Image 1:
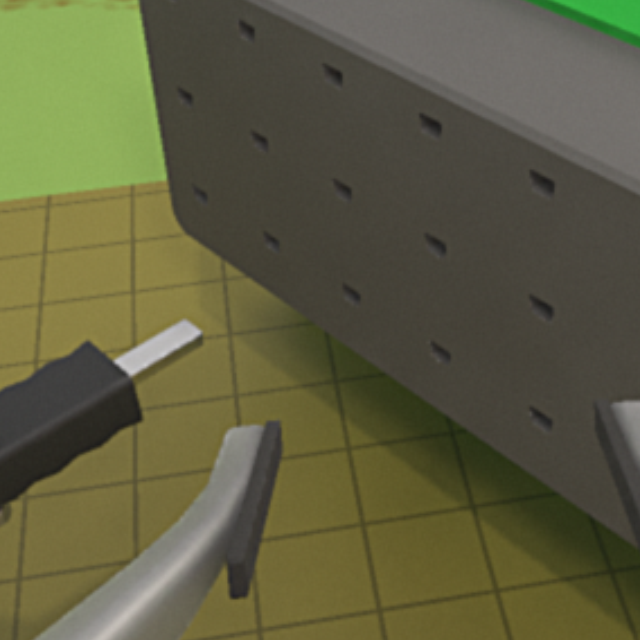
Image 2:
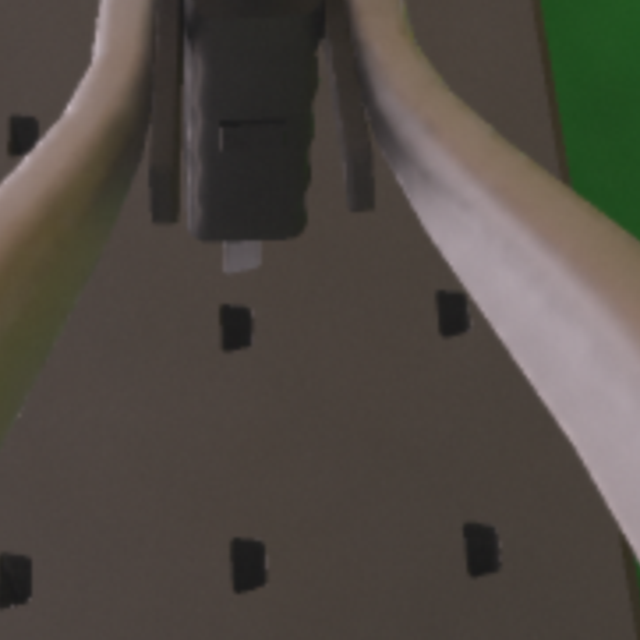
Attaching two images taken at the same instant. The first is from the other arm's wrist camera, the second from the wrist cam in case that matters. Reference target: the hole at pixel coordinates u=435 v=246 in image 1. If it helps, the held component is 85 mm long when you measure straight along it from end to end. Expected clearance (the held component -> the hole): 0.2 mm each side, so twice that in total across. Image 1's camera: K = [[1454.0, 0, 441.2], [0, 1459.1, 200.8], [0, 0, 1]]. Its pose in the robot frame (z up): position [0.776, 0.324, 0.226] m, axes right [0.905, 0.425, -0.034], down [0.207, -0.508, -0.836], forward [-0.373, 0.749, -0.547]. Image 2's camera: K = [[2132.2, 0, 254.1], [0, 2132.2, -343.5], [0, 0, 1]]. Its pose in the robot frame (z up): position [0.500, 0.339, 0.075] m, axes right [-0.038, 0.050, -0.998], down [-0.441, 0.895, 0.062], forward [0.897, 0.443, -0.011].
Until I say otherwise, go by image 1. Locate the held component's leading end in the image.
x=195, y=332
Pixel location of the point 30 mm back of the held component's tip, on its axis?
x=36, y=426
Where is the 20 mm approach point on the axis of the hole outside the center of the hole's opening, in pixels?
x=348, y=295
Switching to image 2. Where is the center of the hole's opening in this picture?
x=236, y=327
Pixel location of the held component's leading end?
x=240, y=247
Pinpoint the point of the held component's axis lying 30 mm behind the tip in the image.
x=247, y=80
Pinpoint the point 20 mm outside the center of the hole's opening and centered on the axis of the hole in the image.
x=229, y=244
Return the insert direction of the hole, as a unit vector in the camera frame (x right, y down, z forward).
[0.03, 0.67, 0.75]
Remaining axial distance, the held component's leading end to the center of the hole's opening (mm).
43 mm
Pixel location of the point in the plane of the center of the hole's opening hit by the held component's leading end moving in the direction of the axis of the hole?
x=255, y=431
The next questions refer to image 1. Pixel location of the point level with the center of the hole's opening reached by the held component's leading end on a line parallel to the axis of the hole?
x=391, y=226
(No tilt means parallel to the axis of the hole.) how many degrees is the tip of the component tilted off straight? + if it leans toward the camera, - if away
+2°
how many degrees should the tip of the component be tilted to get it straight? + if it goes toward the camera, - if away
-2°
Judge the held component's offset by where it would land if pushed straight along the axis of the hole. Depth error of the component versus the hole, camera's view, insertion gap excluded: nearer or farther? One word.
farther
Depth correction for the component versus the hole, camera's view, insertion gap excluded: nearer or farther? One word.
nearer
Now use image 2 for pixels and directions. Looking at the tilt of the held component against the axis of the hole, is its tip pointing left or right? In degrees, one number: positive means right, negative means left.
-3
